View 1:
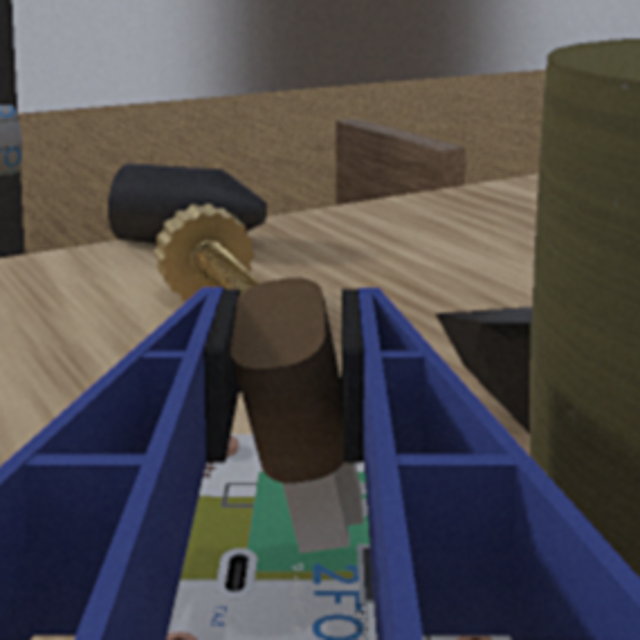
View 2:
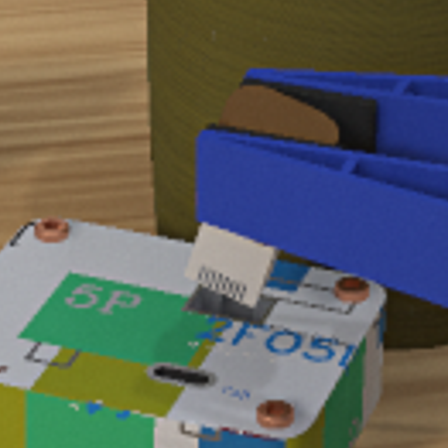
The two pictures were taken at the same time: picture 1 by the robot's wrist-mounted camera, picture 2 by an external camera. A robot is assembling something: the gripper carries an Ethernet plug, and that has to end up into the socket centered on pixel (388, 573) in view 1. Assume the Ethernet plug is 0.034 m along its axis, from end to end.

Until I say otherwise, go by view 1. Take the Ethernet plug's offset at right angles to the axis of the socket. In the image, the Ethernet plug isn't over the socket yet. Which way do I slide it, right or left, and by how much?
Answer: Right, 9.0 mm
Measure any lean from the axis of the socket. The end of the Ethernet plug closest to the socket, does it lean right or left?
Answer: It leans right.
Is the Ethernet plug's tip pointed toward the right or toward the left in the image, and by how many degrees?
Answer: Toward the right, 9°
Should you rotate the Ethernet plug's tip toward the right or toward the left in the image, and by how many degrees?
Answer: Toward the left, 9°
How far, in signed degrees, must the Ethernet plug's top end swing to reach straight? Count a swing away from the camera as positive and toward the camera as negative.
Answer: +17°
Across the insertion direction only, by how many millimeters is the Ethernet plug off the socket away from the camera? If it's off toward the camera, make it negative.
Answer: -2.6 mm
